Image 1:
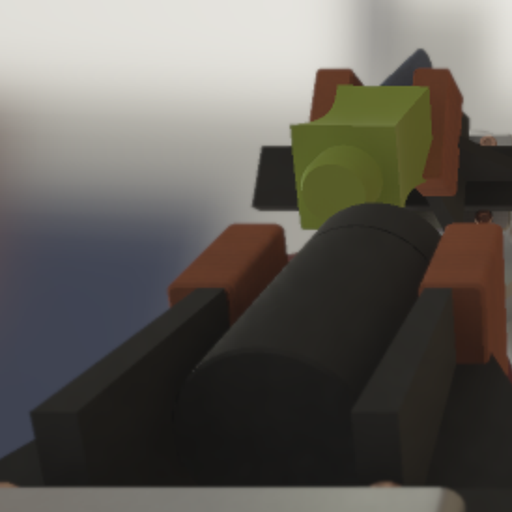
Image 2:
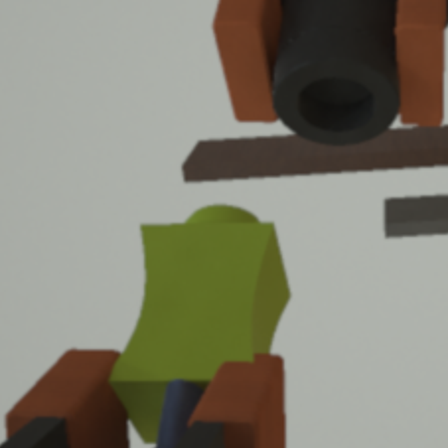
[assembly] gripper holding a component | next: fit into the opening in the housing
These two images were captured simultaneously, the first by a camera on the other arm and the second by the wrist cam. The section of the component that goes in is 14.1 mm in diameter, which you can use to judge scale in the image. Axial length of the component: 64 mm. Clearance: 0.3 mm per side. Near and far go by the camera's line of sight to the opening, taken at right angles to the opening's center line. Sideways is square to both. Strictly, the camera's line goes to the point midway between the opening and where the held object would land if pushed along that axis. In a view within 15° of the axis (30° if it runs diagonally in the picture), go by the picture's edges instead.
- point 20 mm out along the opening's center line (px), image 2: [332, 191]
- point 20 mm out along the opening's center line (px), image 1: [418, 216]
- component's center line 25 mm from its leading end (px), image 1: [375, 145]

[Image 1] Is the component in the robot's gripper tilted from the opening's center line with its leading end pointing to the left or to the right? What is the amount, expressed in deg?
1° right
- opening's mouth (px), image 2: [336, 105]

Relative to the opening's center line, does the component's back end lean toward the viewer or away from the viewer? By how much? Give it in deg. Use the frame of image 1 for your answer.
0°
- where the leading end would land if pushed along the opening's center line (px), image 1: [272, 260]
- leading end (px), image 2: [225, 225]
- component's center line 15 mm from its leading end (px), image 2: [213, 304]
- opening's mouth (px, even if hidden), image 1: [382, 271]
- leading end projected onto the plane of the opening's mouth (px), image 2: [241, 112]
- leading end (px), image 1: [333, 194]

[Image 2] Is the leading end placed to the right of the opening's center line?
no
